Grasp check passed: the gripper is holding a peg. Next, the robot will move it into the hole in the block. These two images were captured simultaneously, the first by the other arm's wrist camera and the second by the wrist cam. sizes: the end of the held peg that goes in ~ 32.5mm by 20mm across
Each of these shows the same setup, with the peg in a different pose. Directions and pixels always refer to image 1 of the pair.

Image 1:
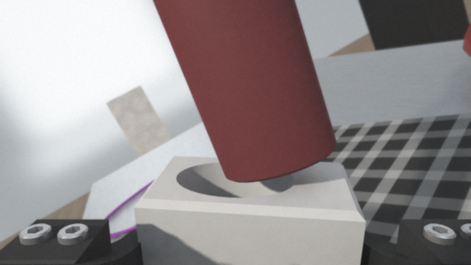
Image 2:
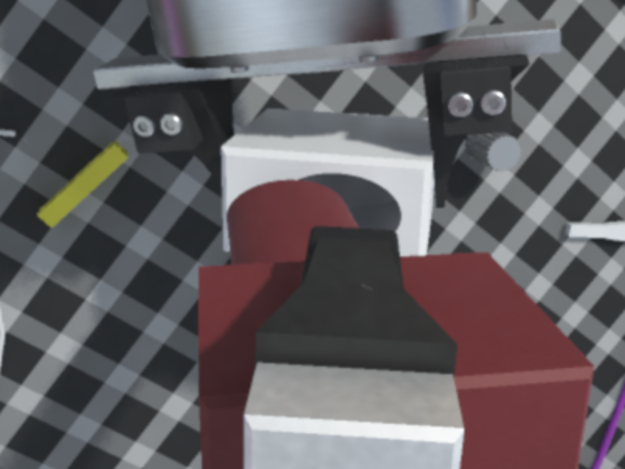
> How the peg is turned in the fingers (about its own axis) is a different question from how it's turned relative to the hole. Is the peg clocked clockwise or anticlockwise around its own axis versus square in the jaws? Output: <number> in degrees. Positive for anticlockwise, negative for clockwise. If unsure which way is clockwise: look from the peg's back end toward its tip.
1

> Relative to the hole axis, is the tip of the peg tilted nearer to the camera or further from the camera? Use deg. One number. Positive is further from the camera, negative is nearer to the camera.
-1

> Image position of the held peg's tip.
(280, 162)

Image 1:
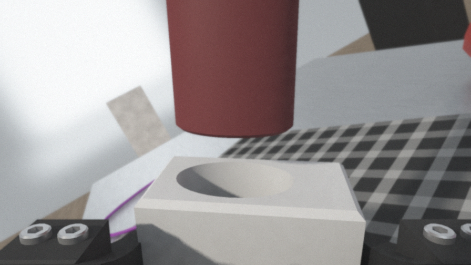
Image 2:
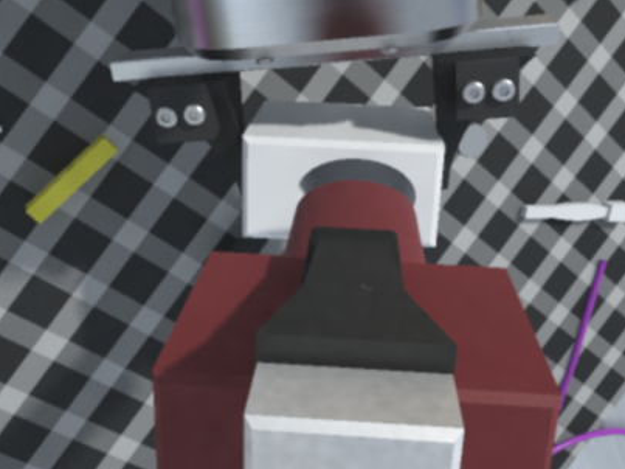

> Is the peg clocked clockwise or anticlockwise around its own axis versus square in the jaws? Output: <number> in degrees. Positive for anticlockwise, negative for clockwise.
0

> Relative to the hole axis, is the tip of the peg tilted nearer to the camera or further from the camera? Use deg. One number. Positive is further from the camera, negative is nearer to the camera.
0

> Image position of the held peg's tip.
(233, 127)

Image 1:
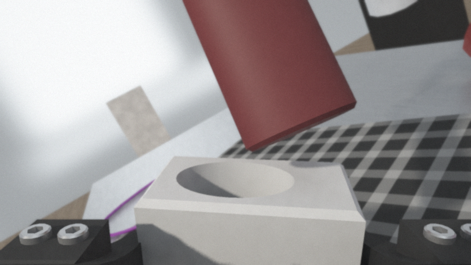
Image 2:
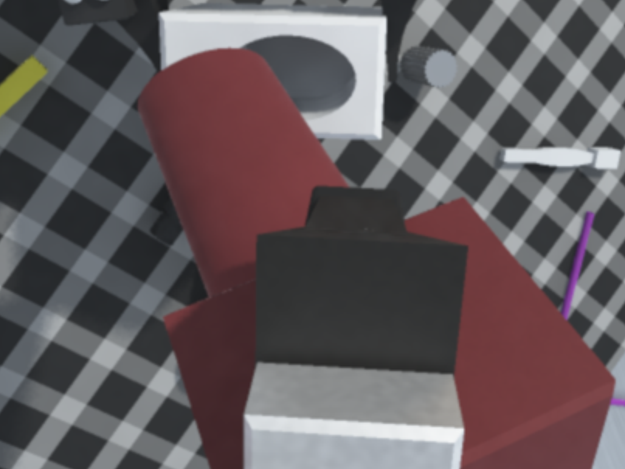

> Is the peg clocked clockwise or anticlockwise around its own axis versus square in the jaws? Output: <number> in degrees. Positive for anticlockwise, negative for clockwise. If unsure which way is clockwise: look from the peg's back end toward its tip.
19

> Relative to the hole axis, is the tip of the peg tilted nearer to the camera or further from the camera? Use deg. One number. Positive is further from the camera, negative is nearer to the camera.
-25

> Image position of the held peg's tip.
(303, 130)

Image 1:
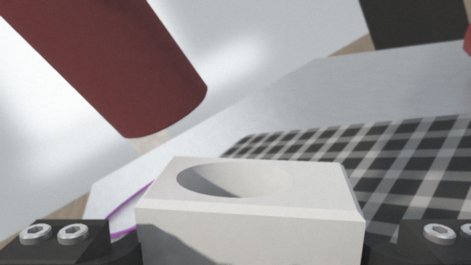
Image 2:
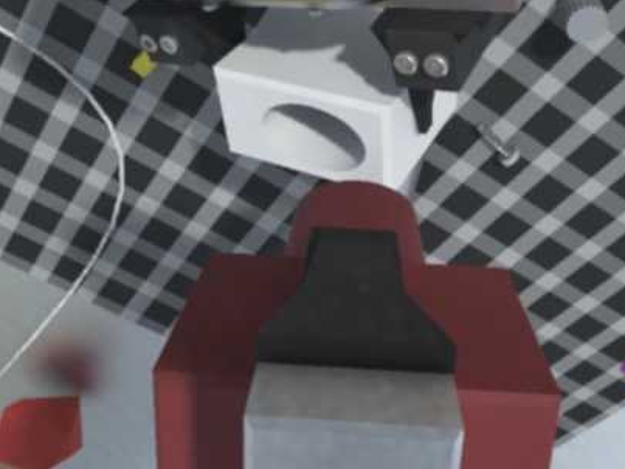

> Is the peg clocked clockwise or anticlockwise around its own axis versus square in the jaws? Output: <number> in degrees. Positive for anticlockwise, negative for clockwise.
0

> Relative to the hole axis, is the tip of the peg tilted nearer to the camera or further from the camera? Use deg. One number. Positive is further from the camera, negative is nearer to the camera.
16

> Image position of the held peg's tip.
(164, 113)

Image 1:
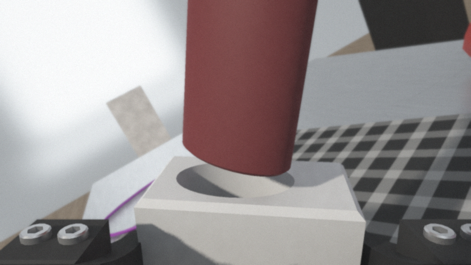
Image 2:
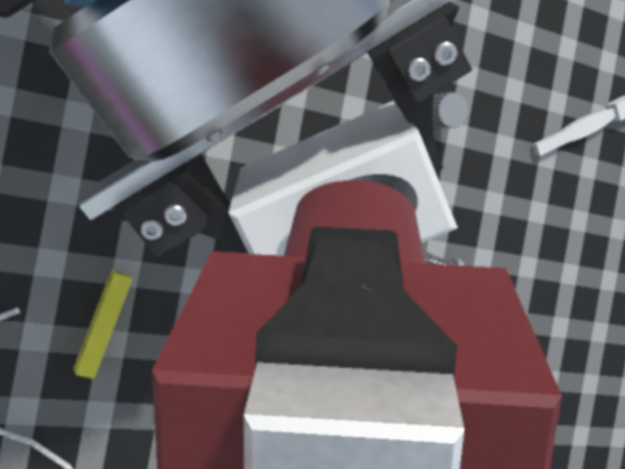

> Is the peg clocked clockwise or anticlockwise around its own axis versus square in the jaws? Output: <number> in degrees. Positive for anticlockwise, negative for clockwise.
0

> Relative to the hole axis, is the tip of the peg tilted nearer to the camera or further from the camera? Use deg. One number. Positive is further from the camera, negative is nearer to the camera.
1

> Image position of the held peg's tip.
(233, 155)
